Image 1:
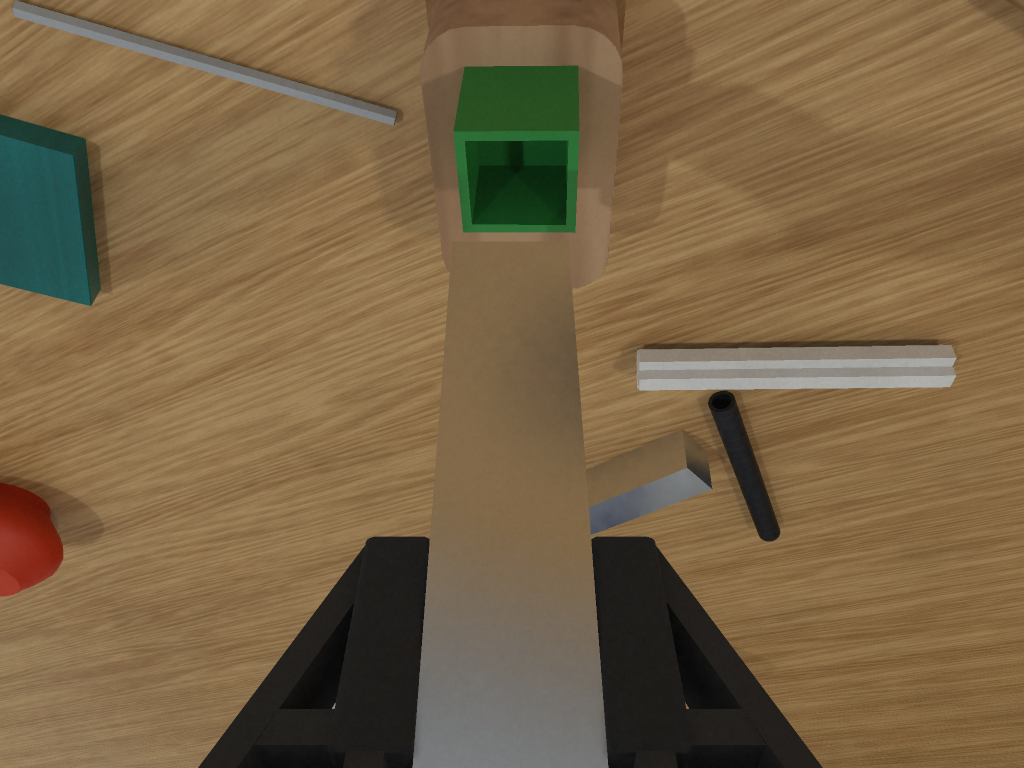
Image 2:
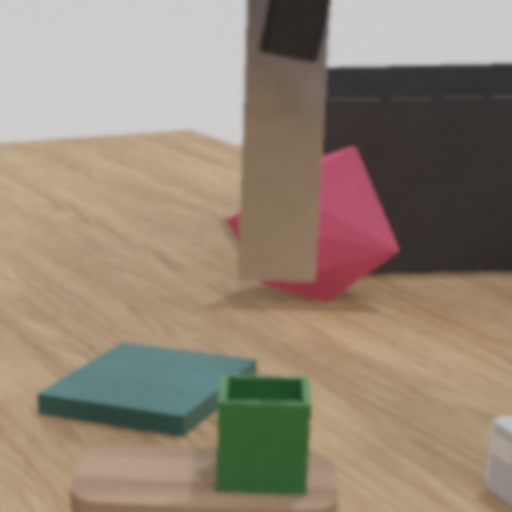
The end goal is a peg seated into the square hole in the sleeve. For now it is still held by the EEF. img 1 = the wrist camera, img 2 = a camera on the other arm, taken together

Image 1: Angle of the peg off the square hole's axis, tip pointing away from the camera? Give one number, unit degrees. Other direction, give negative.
0
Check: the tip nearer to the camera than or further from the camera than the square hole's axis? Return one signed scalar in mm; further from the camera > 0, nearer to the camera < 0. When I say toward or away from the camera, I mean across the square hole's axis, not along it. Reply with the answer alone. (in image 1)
-1.3
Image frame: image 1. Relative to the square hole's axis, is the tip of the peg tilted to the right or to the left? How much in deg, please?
3 degrees left
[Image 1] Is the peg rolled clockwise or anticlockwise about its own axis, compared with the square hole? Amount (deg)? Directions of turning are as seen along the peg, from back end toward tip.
2 degrees clockwise
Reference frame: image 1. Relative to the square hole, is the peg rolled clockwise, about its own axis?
Yes
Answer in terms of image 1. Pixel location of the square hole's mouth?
(517, 184)
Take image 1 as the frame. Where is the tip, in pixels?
(510, 284)
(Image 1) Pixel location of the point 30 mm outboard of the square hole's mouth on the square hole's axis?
(507, 330)
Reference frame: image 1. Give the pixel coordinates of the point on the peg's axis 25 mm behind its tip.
(510, 445)
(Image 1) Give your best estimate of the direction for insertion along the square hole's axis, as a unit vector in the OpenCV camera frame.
[0.05, -0.76, 0.65]
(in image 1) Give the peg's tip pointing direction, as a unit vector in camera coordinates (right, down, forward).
[0.00, -0.76, 0.65]
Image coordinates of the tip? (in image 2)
(277, 269)
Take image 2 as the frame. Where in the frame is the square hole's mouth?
(264, 389)
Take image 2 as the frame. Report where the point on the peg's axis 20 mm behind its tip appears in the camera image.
(282, 160)
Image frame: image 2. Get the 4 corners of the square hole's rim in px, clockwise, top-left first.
(228, 376), (302, 378), (303, 402), (226, 400)
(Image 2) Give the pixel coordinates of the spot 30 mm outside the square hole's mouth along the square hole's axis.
(272, 233)
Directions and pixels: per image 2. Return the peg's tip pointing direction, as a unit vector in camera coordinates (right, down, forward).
[0.03, 0.89, 0.46]
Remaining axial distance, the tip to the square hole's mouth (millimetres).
23.3 mm
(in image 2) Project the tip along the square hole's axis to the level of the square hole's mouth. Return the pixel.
(271, 389)
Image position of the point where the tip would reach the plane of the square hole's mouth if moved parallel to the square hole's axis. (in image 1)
(517, 177)
